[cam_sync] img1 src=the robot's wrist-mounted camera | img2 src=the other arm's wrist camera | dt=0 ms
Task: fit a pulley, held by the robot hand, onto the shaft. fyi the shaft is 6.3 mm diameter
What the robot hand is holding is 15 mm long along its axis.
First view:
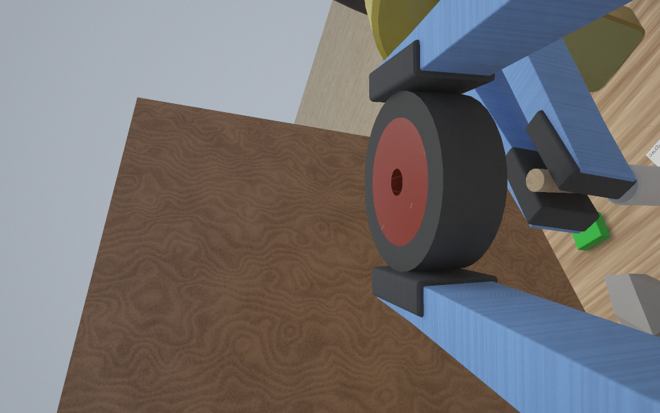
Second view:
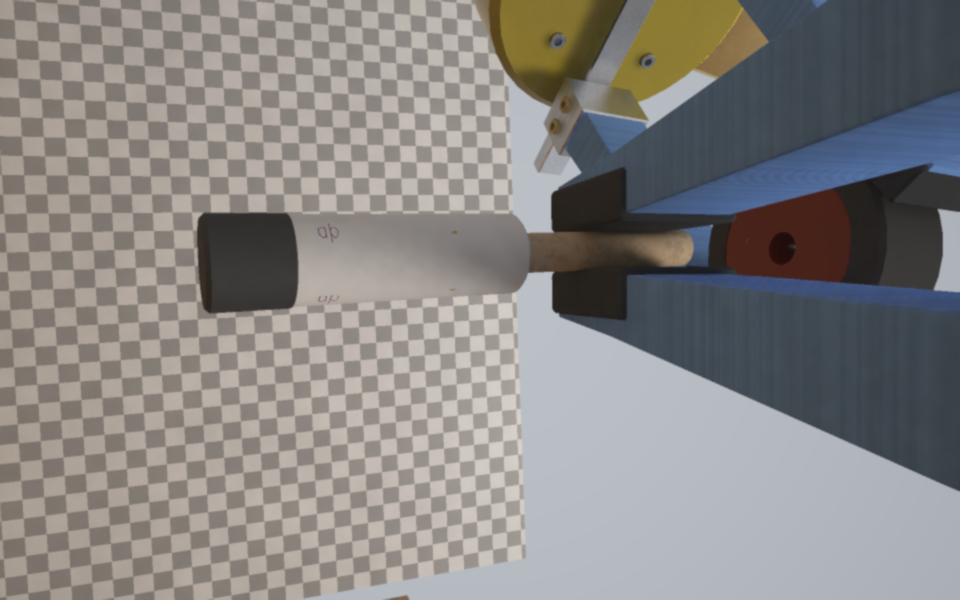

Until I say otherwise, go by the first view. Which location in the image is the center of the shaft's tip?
(534, 180)
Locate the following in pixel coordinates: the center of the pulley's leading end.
(453, 182)
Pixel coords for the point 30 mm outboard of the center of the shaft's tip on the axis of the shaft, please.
(443, 175)
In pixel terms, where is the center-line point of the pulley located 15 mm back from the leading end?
(398, 182)
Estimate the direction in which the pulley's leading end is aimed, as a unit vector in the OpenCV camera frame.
[0.96, -0.01, 0.29]
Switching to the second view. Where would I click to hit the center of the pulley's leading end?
(781, 248)
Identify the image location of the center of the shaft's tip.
(680, 247)
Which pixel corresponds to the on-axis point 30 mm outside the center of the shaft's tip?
(798, 244)
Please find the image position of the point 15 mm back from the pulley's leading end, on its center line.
(835, 253)
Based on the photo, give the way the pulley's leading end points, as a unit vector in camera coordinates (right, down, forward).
[-0.92, -0.04, -0.40]
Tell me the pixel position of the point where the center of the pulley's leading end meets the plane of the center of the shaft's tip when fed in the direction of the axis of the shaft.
(675, 252)
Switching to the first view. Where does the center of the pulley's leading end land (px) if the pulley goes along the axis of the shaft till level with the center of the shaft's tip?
(535, 185)
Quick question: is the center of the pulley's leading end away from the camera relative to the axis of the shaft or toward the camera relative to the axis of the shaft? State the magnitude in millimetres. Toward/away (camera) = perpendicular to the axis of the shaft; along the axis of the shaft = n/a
Toward, 0.5 mm
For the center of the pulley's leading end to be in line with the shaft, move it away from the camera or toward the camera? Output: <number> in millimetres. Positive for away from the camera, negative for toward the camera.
0.5
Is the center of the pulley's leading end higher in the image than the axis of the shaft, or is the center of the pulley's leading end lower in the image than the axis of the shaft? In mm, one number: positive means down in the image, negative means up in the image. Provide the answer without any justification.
1.5
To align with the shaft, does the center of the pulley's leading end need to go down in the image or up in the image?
Up
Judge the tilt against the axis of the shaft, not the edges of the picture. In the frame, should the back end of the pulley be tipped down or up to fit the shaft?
up
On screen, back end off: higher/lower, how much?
Lower, 2°
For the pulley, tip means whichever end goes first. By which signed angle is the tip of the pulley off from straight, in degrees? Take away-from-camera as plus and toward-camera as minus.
-6°
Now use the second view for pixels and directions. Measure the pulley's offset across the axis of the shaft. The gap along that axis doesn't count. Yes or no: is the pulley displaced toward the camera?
No
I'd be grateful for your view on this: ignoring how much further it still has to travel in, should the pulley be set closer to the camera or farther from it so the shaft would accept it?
closer
